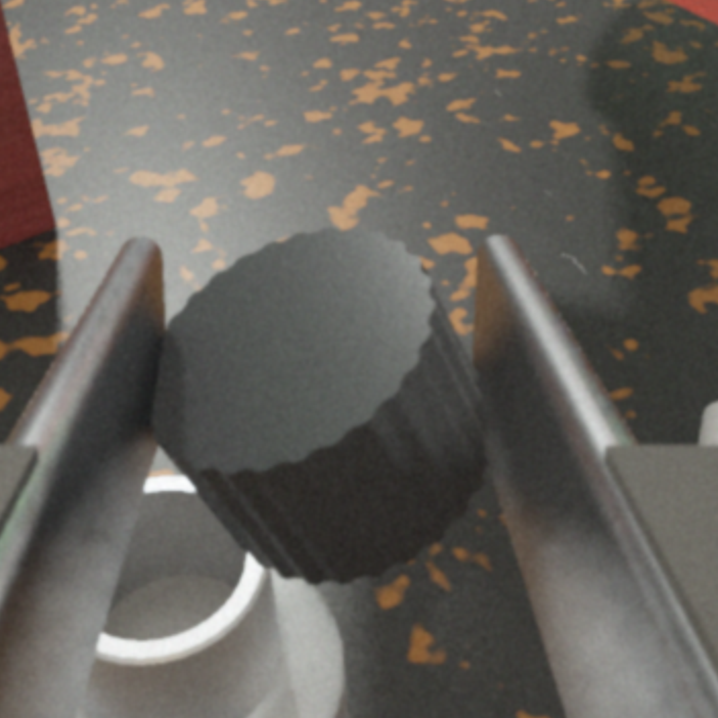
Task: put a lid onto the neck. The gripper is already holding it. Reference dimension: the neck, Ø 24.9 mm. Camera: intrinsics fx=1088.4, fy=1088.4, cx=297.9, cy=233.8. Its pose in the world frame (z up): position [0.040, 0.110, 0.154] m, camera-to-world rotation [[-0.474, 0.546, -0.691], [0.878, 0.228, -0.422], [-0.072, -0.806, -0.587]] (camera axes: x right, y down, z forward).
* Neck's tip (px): (156, 560)
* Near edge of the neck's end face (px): (161, 655)
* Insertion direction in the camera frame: [0.07, 0.81, 0.59]
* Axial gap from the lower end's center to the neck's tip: 12.8 mm
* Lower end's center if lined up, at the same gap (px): (137, 482)
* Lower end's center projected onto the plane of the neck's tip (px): (359, 532)

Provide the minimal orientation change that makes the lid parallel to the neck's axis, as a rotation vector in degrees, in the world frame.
[-16, -12, 0]

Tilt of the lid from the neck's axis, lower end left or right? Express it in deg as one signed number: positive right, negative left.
20

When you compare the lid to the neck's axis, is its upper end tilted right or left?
Left

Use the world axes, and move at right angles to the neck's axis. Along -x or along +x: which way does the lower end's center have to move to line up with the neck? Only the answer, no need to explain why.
+x

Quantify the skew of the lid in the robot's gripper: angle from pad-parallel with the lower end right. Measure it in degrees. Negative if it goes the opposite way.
23

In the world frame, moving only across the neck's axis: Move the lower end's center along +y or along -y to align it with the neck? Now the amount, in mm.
-y, 18.8 mm

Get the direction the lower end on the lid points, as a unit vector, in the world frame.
[-0.21, 0.27, -0.94]
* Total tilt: 20°
